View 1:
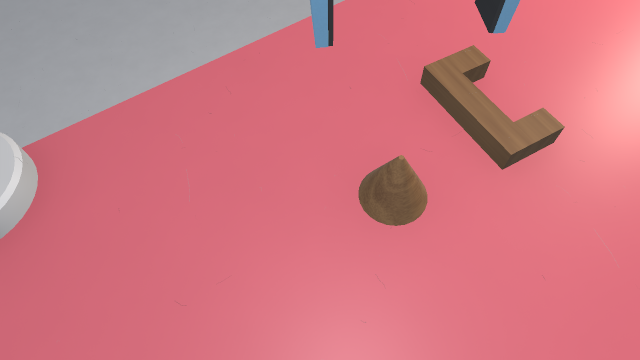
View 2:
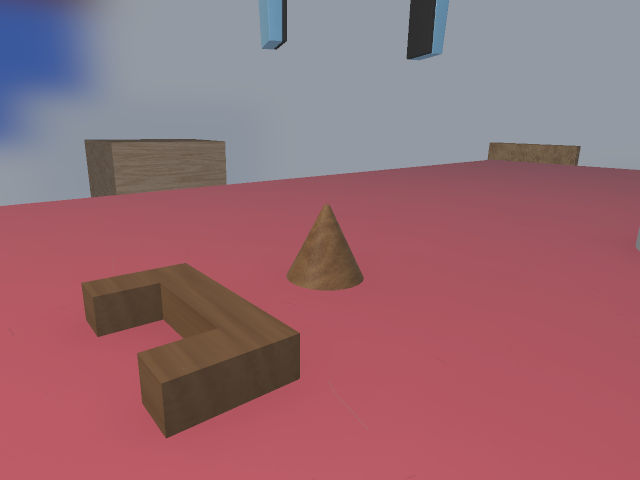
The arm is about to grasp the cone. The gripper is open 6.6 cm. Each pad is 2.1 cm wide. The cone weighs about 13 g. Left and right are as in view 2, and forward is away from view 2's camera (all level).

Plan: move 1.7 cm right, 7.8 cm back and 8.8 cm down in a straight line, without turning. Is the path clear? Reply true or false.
true
